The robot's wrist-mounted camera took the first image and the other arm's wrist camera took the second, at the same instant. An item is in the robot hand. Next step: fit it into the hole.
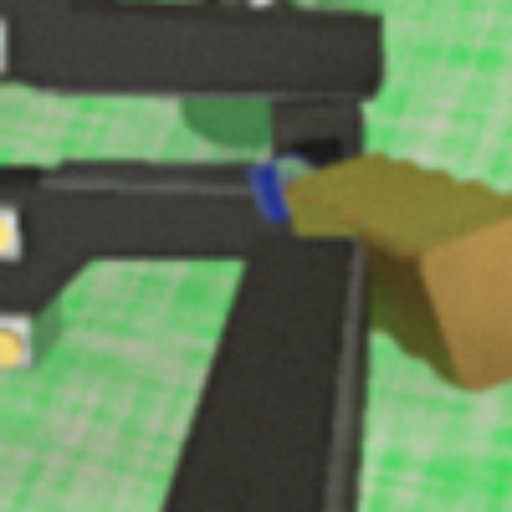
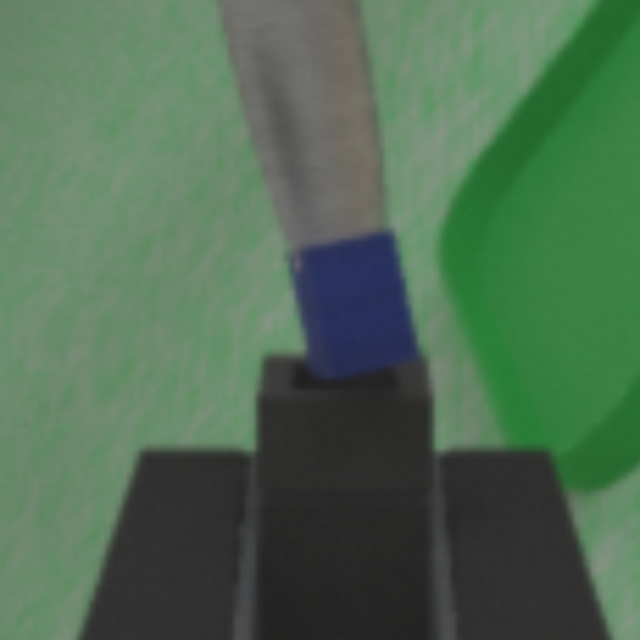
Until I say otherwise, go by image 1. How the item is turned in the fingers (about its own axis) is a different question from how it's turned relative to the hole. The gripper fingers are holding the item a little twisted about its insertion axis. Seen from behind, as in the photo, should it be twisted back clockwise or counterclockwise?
Clockwise
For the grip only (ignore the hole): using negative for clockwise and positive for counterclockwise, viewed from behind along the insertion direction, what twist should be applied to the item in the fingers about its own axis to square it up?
-18°
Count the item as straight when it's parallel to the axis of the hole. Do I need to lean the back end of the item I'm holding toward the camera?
No.
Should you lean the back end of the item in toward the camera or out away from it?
away
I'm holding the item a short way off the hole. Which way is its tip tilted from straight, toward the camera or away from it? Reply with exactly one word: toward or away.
away
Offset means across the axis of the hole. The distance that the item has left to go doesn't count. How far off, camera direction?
0.9 mm too far from the camera.
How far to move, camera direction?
0.9 mm toward the camera.
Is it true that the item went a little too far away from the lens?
Yes
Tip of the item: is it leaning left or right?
Left.
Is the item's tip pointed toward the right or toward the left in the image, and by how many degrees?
Toward the left, 10°
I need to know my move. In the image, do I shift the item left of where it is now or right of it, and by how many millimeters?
Right of it, 5.1 mm
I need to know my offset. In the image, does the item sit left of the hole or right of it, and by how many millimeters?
Left of it, 5.1 mm
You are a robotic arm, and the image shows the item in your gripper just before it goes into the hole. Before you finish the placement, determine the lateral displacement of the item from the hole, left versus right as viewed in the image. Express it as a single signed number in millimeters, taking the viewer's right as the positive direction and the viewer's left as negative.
-5.1 mm
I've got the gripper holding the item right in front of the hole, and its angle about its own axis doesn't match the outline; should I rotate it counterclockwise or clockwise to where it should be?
Rotate it 15° clockwise.
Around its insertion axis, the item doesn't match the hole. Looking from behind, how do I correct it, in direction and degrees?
Clockwise by 15°
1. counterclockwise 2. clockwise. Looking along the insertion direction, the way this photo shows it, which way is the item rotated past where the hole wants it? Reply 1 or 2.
1
